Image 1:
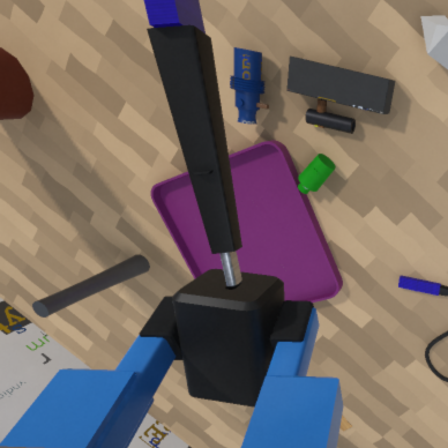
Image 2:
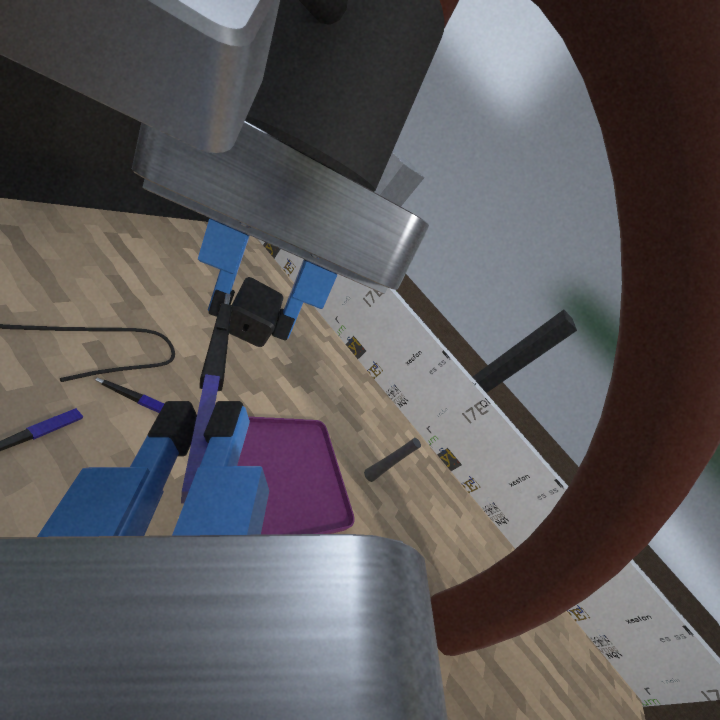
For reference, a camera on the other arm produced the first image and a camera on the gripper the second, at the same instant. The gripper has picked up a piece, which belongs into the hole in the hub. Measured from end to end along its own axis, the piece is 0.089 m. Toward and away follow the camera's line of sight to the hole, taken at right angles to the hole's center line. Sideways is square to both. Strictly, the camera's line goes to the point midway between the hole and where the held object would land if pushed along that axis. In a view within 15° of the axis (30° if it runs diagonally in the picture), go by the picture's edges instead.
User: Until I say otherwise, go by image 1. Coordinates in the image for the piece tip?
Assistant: [234, 283]
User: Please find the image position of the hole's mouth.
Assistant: [233, 285]
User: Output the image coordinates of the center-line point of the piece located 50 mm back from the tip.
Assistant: [177, 19]
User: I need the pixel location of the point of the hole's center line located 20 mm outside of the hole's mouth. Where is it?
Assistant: [226, 216]
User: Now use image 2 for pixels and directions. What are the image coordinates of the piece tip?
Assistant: [227, 296]
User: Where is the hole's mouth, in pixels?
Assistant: [245, 327]
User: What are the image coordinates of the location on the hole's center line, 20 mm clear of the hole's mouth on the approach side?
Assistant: [236, 351]
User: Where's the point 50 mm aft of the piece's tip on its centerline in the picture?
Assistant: [210, 389]
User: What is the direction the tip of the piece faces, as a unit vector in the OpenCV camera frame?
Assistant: [-0.10, -0.79, 0.61]
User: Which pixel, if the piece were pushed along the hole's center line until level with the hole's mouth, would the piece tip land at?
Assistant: [235, 282]
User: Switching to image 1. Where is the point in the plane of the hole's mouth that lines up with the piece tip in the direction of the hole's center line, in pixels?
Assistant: [240, 337]
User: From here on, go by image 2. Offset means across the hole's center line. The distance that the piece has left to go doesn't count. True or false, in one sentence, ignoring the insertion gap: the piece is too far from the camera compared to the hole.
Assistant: False, it is not too far from the camera.
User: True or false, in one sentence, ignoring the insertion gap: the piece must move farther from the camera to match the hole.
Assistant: True, it must move farther from the camera.
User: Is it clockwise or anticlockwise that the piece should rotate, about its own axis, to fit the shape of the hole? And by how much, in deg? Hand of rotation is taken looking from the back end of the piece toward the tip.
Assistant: clockwise, 13°
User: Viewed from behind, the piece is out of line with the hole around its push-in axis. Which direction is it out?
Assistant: Counterclockwise
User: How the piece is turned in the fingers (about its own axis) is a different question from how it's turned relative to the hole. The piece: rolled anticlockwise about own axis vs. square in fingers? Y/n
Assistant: no
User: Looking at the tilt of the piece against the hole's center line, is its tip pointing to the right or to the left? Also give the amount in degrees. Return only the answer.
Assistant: left, 11°
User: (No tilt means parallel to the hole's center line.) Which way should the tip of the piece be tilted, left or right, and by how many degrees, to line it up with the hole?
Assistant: Right, 11 degrees
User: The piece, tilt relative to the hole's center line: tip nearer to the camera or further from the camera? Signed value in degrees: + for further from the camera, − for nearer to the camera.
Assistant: -7
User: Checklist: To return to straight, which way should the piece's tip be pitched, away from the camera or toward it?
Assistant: The tip should be pitched 7° away from the camera.
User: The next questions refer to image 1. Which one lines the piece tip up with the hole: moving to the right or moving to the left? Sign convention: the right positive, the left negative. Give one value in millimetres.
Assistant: -0.2
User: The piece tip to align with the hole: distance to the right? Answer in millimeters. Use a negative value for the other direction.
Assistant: -0.2
